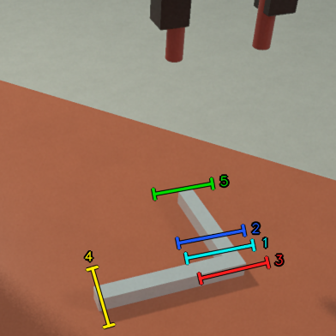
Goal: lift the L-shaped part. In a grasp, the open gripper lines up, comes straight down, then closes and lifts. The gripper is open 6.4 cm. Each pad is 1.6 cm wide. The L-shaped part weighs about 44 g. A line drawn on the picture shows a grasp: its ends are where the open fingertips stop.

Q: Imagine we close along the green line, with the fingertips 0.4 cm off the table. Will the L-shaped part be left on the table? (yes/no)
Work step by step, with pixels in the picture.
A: Open fingertips: [154, 194] and [212, 183]
Way in: clear.
Between the pads: nothing. They close 0.7 cm to the side of it.
Answer: yes
